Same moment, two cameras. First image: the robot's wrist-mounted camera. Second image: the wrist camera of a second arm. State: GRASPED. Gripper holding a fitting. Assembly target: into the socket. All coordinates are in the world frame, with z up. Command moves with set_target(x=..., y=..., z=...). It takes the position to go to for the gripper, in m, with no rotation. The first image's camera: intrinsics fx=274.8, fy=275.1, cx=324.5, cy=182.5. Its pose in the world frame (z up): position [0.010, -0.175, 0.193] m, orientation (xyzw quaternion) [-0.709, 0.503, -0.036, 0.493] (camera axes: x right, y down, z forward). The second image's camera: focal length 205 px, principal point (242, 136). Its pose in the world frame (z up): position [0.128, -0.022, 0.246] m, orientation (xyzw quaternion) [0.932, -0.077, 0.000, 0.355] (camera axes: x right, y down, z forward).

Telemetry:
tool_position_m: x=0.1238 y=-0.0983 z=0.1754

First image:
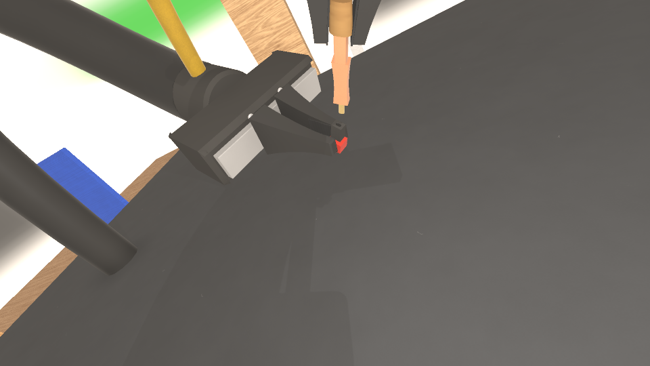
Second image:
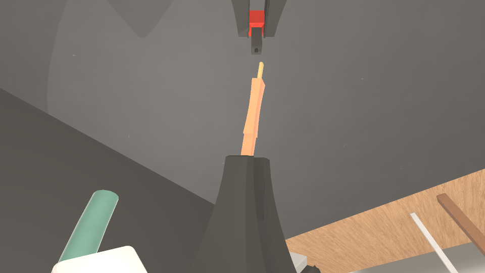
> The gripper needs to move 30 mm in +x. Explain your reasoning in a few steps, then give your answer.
Now at x=0.1238 y=-0.0983 z=0.1754
Move by x=0.0300 y=0.0000 z=0.0000
x: 0.1238 + 0.0300 = 0.1538
y: -0.0983 + 0.0000 = -0.0983
z: 0.1754 + 0.0000 = 0.1754
Answer: set_target(x=0.1538, y=-0.0983, z=0.1754)
